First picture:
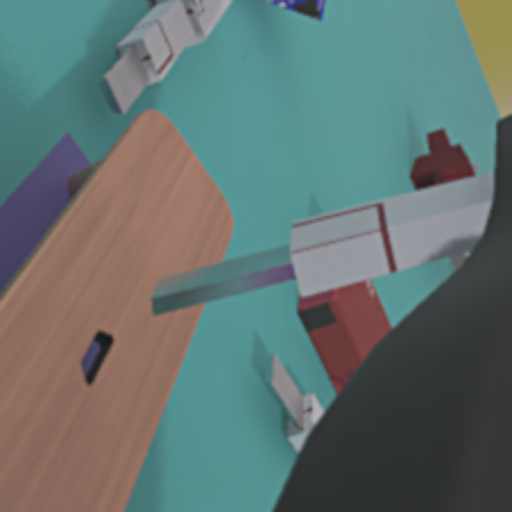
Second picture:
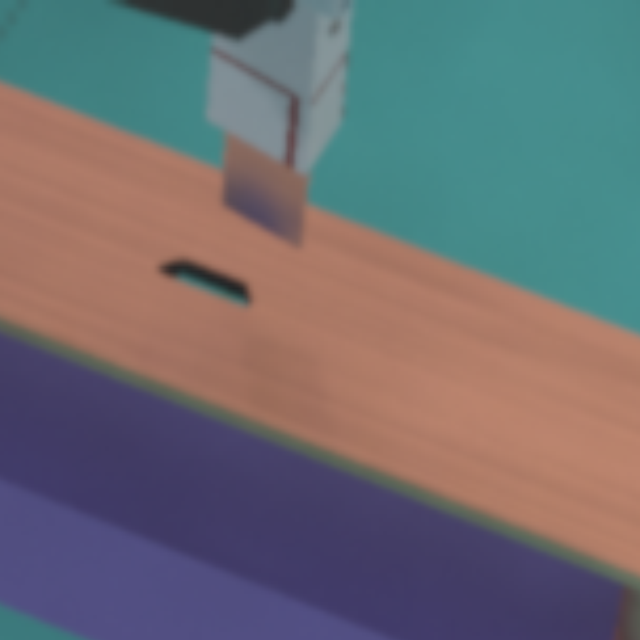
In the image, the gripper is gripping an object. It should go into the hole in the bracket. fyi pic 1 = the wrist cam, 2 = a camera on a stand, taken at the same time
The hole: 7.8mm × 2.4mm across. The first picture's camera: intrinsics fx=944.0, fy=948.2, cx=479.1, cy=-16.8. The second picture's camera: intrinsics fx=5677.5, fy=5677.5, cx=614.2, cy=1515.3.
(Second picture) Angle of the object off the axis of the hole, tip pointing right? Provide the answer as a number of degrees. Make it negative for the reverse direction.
0
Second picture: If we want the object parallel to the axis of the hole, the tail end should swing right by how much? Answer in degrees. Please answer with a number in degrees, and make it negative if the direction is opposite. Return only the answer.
0
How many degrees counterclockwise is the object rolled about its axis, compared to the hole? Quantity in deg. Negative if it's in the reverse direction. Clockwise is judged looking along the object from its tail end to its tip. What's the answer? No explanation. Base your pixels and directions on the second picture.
-4
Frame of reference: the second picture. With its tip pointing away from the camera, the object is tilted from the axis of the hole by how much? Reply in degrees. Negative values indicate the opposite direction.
20
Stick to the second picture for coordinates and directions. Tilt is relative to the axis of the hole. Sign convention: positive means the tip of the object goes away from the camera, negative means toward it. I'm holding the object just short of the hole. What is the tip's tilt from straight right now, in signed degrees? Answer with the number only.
20
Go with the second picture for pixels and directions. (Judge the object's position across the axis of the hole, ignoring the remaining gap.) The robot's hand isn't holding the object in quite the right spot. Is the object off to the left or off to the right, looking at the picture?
It's off to the right.
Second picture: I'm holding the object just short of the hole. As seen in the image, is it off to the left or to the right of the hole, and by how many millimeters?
To the right, 3.9 mm
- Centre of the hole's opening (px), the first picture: (96, 354)
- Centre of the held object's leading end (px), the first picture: (156, 294)
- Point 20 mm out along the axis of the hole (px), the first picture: (261, 265)
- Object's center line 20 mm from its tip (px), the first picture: (341, 246)
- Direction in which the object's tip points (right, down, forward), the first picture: [-0.97, 0.22, -0.13]
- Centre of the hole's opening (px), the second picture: (208, 279)
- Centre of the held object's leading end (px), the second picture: (266, 220)
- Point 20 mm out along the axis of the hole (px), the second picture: (223, 71)
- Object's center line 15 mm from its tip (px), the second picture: (274, 120)
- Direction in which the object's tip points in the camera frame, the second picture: [-0.10, 0.26, 0.96]
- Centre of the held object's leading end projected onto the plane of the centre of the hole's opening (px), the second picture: (260, 289)
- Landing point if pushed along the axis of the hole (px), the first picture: (102, 324)
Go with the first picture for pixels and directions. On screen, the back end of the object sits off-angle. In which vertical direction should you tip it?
Up
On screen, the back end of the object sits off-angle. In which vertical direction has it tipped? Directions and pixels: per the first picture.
Down
